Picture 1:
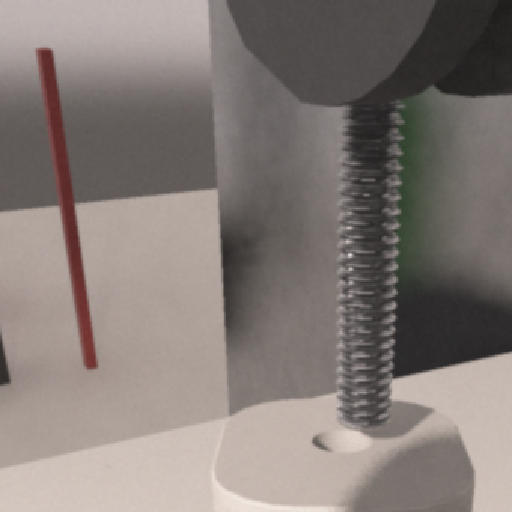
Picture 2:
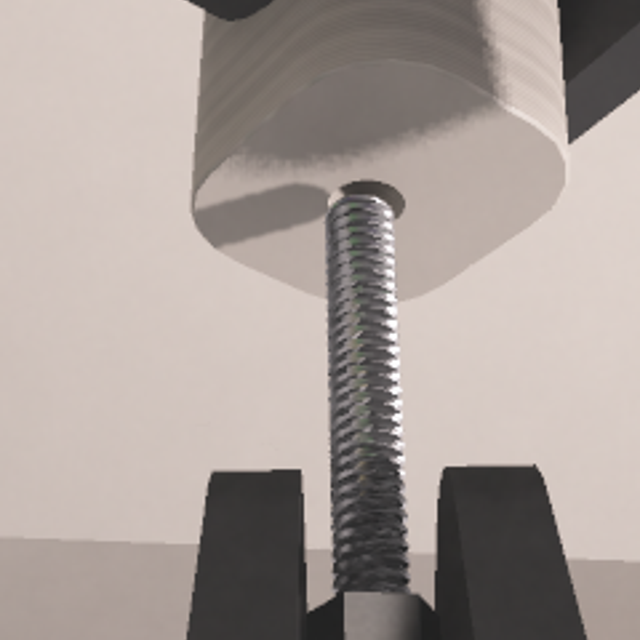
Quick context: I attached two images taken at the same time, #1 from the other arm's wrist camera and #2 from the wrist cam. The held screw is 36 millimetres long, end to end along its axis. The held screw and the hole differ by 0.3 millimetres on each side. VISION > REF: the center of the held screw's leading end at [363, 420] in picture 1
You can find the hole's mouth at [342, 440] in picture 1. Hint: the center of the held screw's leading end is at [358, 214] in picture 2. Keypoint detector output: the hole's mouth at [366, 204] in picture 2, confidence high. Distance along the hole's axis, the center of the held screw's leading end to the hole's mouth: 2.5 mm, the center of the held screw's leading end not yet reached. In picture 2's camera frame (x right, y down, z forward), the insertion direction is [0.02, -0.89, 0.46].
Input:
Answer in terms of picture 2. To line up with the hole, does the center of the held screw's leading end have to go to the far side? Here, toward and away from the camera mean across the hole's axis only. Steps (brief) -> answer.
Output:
Picture 2: leading end at [358, 214], hole at [366, 204]
Picture 1: leading end at [363, 420], hole at [342, 440]
Let g be the gap along the axis, d the offset away from picture 2's camera, and s the offset to the right in picture 2
s ≈ -0.6 mm
In picture 2 it looks 0.7 mm out along the axis: 0.79 g + 0.61 d = 0.7
In picture 1 it looks 1.8 mm across the axis (right is positive): -0.65 d - 0.76 s = 1.8
Solving: g = 2.5 mm, d = -2.1 mm
Final answer: Yes
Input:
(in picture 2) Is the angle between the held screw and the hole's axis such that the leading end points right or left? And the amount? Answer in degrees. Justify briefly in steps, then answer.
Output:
Leading end at [358, 214]
30 mm back along its center line: [371, 594]
If it were straight, that would be at [356, 601]
The difference has a component of 15.4 px right
At about 16.12 px/mm, that's 15.4 / 16.12 = 1.0 mm
Its back end leans asin(1.0 / 30) = 2° that way, so its leading end points left
Final answer: Left, 2°
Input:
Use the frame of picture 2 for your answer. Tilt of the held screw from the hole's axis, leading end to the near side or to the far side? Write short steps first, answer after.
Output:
Leading end at [358, 214]
30 mm back along its center line: [371, 594]
If it were straight, that would be at [356, 601]
The difference has a component of 6.7 px to the near side
At about 6.32 px/mm, that's 6.7 / 6.32 = 1.1 mm
Its back end leans asin(1.1 / 30) = 2° that way, so its leading end points to the far side
Final answer: Far side
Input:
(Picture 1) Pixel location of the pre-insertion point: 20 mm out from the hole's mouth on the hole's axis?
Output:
[346, 209]
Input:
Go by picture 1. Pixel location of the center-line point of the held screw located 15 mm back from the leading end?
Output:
[367, 246]
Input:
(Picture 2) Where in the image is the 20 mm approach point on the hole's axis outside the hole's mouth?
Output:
[365, 442]
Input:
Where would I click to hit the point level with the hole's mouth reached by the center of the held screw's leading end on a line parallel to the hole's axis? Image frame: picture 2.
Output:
[359, 186]
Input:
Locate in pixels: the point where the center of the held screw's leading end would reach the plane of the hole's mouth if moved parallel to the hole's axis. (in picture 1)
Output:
[362, 446]
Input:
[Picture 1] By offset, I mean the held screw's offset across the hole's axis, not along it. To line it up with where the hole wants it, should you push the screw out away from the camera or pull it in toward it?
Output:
Push out
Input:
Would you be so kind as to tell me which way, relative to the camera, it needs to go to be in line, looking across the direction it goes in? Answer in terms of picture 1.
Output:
Away from the camera
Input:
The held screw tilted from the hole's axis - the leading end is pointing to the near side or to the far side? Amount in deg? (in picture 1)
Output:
Far side, 3°
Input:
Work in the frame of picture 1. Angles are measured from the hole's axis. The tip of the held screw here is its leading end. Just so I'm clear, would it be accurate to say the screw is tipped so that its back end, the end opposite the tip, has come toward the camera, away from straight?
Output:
Yes
